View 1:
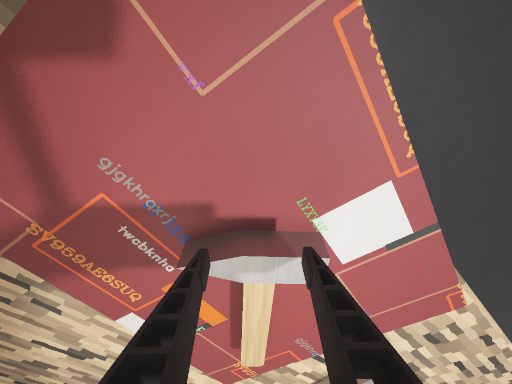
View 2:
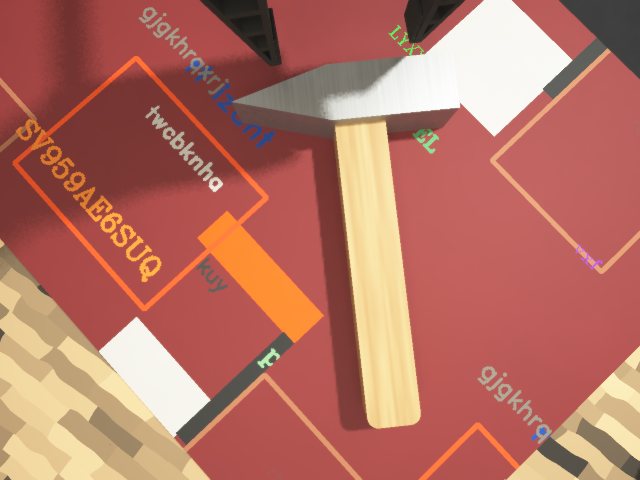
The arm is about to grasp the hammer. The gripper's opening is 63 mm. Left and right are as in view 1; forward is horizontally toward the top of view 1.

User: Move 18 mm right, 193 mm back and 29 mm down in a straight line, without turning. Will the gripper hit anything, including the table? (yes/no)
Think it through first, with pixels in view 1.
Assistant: Path of the gripper's tip: [255, 255] to [270, 353]
Height above the table: 36 mm to 8 mm
After 166 mm, a finger hits the hammer at [241, 358].
Answer: yes
